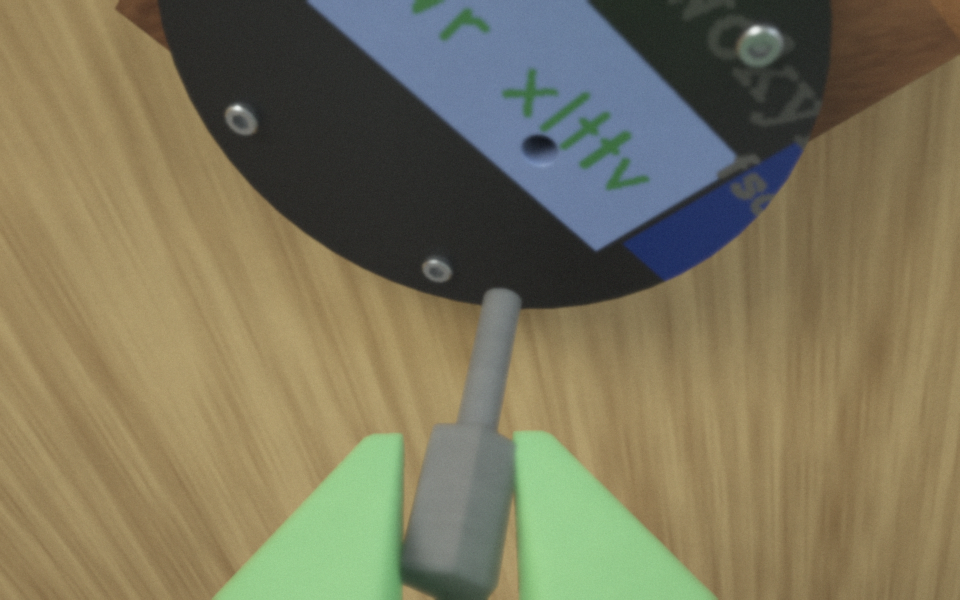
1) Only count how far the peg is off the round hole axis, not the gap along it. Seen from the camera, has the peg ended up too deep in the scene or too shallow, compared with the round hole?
Too deep

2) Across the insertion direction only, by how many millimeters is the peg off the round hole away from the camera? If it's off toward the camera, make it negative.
+5.3 mm

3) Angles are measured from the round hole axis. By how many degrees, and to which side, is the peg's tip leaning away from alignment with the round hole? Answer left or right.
3.1 degrees, left

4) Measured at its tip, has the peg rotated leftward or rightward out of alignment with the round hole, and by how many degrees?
Leftward, 3.1°

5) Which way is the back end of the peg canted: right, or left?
It's canted right.

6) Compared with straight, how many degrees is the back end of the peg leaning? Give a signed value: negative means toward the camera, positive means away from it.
+4.9°

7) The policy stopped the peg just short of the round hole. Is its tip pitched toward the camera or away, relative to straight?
Its tip is pitched toward the camera.

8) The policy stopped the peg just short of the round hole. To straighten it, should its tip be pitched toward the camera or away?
Its tip should be pitched away from the camera.
